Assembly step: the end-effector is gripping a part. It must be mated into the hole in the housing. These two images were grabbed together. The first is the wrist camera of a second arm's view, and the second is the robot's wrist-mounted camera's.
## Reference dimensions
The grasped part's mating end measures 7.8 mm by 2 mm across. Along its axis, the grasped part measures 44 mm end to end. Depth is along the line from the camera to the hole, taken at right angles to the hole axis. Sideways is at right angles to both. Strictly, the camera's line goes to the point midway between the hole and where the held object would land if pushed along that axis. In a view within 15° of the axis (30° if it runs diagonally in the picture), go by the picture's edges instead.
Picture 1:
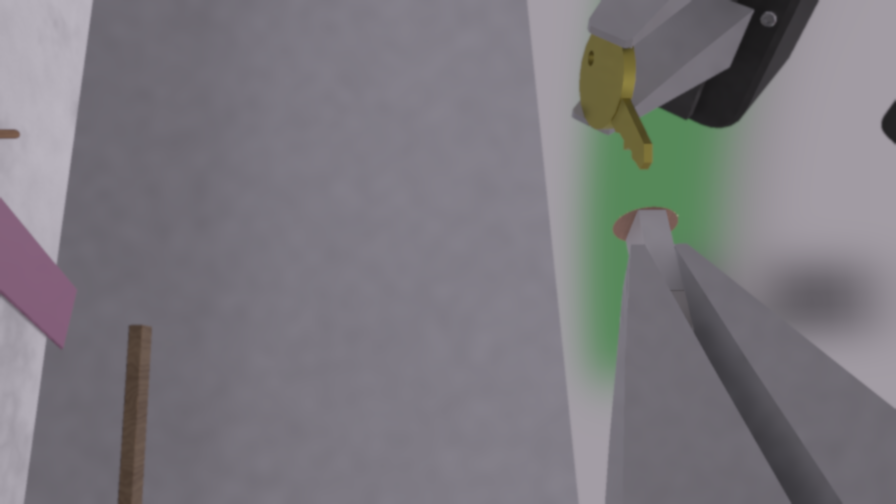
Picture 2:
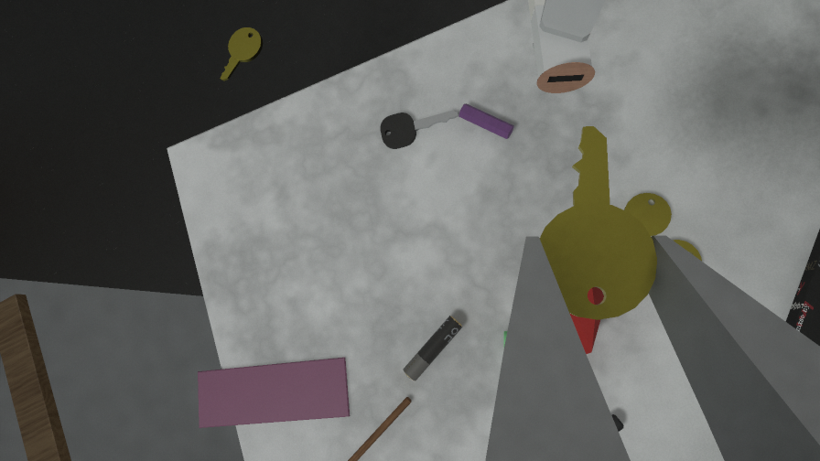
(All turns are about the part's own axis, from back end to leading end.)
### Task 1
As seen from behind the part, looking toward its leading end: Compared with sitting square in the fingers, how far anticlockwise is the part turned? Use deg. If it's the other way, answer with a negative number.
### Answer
9
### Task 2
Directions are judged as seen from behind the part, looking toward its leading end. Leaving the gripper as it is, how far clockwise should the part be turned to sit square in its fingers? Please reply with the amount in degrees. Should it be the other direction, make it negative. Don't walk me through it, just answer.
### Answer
9
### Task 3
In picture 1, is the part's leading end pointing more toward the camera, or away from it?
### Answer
Toward
